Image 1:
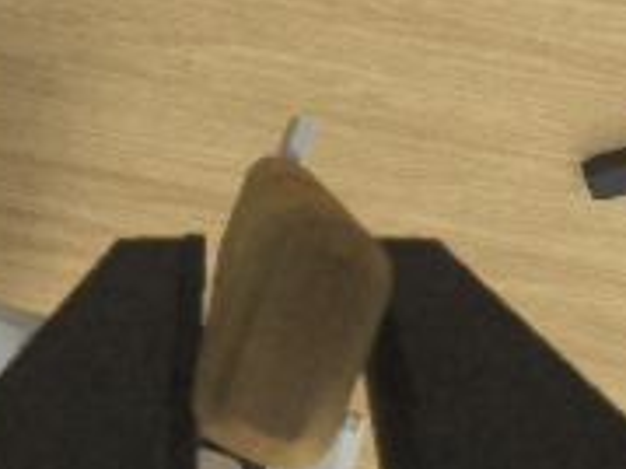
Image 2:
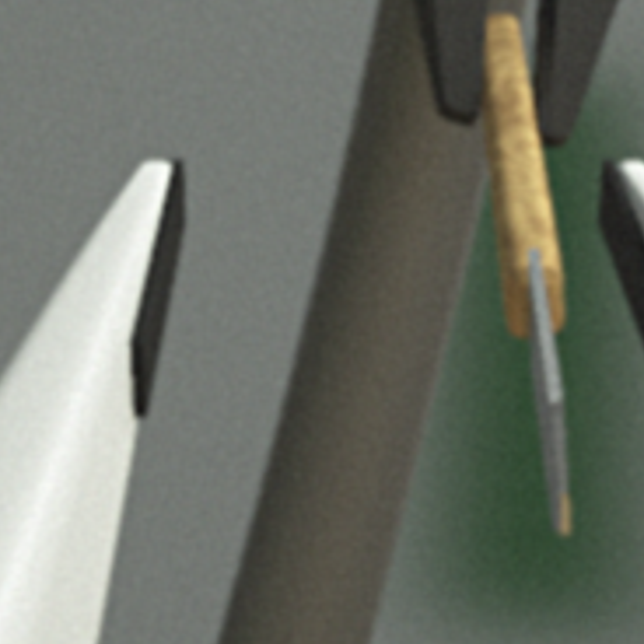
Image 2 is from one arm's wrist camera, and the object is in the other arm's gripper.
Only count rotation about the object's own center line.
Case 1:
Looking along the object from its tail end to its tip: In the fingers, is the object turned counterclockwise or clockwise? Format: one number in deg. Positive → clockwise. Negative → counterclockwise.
22
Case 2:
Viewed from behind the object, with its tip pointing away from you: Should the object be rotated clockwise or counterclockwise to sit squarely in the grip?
counterclockwise
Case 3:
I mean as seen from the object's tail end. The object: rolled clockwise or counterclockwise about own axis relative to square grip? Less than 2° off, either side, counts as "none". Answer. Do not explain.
clockwise
